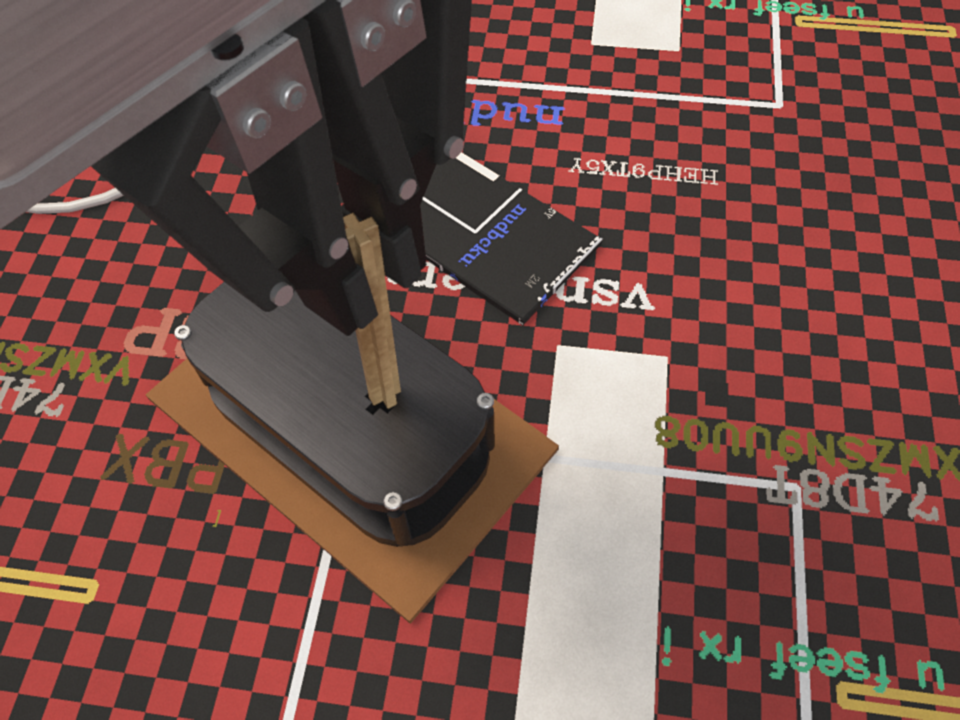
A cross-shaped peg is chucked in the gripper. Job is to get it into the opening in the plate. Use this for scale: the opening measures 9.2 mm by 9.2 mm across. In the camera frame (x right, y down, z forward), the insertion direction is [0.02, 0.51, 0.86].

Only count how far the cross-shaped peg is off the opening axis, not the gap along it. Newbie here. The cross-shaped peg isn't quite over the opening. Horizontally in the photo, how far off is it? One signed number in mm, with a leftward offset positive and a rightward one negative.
-2.0 mm
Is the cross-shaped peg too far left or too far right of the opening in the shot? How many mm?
Right, 2.0 mm
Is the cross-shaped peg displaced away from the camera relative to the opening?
Yes
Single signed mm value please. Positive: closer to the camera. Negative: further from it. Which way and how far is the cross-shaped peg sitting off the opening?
-1.4
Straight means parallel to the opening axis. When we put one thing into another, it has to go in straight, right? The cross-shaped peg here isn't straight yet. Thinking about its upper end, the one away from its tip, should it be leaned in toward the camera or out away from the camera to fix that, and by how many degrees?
Out away from the camera, 2 degrees.
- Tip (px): (385, 395)
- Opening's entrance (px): (379, 401)
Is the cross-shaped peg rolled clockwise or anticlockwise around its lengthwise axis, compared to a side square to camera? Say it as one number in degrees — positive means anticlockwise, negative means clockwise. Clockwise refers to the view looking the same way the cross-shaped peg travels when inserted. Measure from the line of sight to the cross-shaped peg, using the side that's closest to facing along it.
19
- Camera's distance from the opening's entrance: 26.2 cm
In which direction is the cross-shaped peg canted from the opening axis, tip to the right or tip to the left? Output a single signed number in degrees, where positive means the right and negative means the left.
-2
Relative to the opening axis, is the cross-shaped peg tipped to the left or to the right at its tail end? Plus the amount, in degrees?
Right, 2°
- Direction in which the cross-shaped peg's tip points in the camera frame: [-0.01, 0.50, 0.87]
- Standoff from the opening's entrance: 0.3 mm
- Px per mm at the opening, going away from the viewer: 3.0
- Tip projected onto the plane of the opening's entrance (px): (385, 395)
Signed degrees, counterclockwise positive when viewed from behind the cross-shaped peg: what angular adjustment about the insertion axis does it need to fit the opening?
+19
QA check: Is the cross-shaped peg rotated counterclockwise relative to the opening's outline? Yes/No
No
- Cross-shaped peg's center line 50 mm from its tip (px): (368, 300)
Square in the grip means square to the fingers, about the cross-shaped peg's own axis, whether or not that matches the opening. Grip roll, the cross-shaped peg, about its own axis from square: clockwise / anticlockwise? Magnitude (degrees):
Clockwise, 18°
